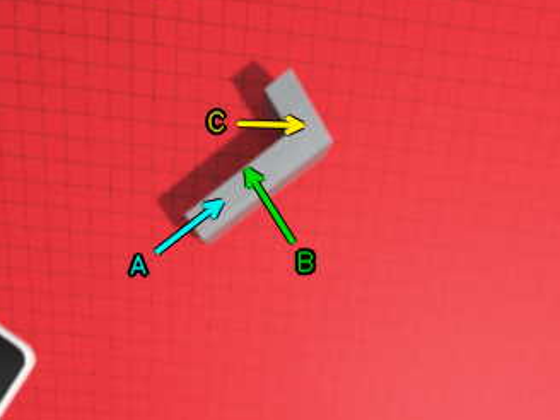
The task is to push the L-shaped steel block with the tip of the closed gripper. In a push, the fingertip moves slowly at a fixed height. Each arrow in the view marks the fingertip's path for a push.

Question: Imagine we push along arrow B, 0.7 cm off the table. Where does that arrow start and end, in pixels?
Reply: From [292, 241] to [247, 170]

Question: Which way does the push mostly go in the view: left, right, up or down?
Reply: up

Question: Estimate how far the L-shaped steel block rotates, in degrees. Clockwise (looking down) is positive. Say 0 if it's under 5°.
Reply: 36
